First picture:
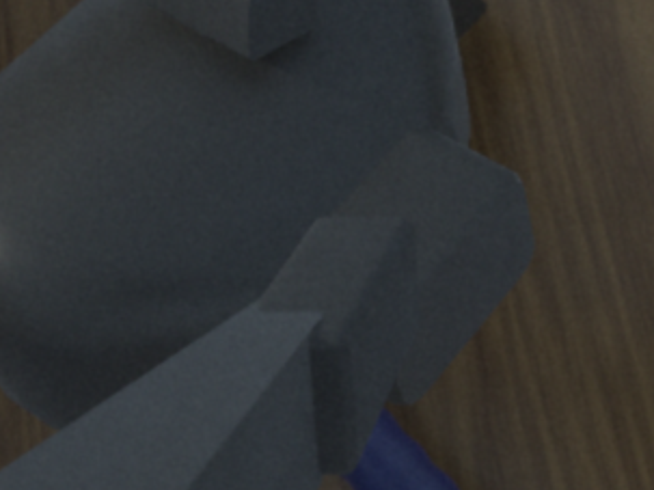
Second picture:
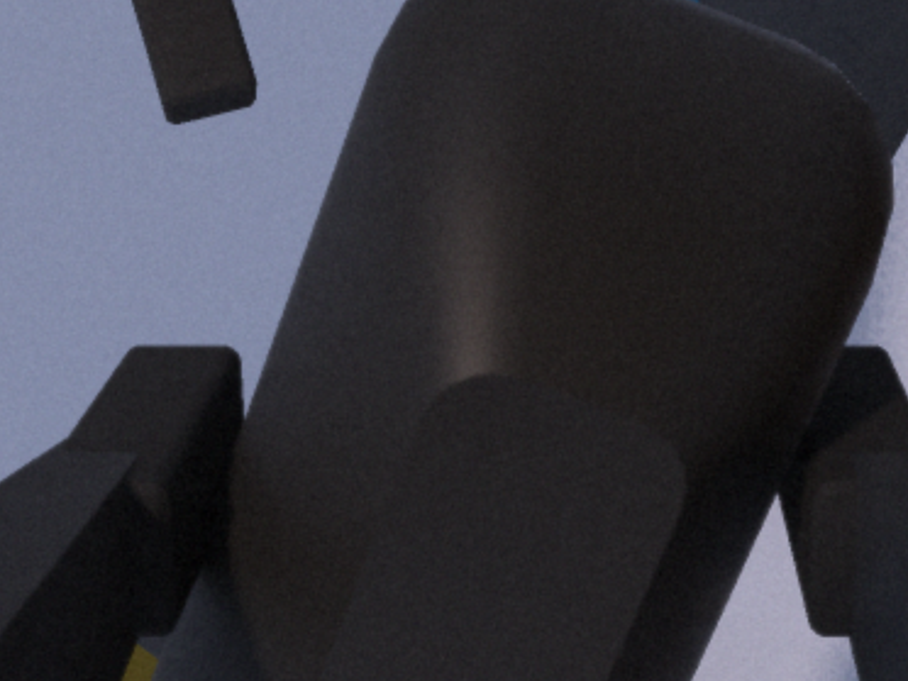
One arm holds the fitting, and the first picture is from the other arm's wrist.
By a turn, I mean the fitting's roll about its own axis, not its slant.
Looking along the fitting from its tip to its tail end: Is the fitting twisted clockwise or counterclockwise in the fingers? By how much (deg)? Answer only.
Counterclockwise, 21 degrees

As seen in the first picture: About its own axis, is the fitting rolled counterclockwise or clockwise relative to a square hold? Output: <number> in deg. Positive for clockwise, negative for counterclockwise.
-21
